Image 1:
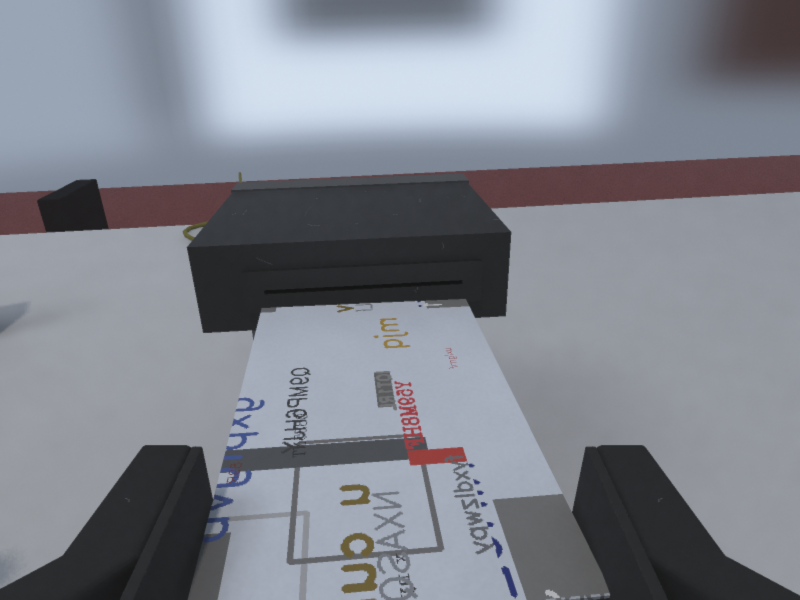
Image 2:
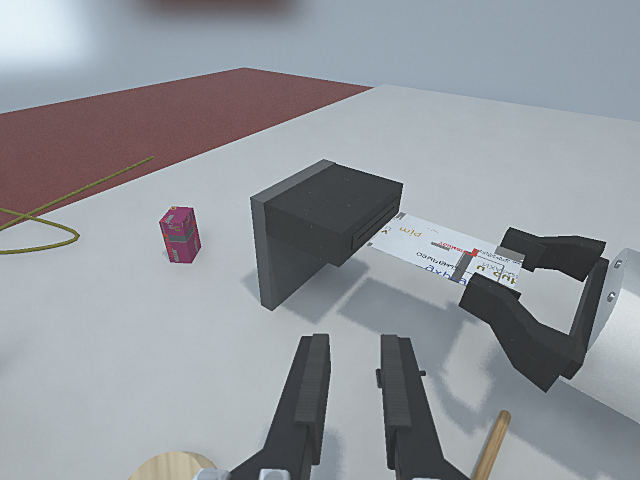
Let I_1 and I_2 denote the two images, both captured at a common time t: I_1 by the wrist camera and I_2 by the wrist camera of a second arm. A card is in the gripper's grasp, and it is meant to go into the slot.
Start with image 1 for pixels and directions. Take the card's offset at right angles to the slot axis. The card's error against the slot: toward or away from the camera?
Away
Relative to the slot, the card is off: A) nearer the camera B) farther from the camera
B
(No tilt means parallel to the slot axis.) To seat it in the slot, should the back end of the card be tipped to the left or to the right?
left
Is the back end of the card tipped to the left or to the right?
right
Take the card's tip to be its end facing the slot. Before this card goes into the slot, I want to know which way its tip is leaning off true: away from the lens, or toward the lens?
Toward the lens
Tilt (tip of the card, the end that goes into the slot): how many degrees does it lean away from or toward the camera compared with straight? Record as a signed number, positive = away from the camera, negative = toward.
-2°
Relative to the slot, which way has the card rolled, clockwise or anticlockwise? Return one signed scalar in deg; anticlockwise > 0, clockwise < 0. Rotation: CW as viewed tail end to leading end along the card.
-1
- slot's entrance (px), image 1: (364,287)
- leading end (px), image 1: (365,304)
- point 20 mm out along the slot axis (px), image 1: (366,320)
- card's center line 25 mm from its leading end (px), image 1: (371,354)
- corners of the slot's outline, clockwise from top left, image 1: (268,290), (458,280), (458,284), (268,294)
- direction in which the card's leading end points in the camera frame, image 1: [-0.10, -0.43, 0.90]
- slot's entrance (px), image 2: (377,221)
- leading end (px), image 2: (384,227)
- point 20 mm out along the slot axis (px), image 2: (403,231)
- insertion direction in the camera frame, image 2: [-0.81, -0.35, 0.47]
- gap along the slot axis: 6.1 mm
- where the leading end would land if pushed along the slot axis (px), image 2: (377,224)
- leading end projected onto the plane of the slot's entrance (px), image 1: (364,295)
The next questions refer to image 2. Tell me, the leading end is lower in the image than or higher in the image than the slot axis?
lower
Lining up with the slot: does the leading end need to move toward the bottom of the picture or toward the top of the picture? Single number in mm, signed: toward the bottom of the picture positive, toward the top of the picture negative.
-2.0
